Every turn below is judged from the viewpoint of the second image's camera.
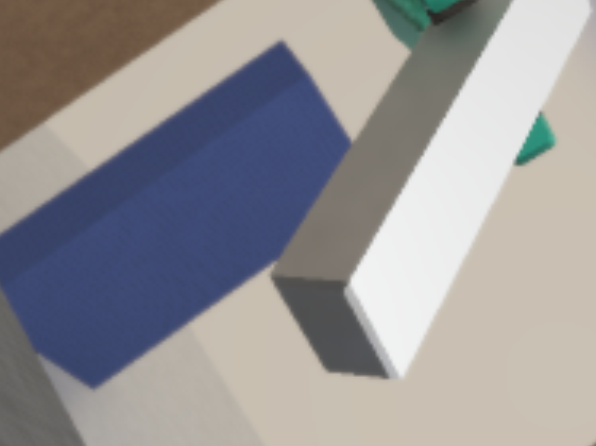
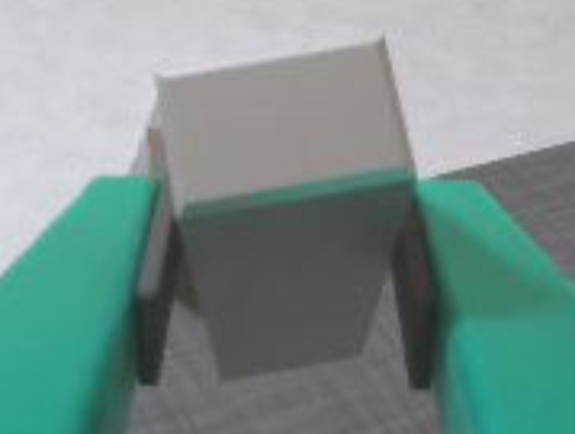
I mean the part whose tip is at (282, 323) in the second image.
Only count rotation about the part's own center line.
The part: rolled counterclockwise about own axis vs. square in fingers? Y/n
yes
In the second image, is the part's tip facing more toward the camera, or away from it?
away
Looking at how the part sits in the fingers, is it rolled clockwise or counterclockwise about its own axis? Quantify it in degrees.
counterclockwise, 11°
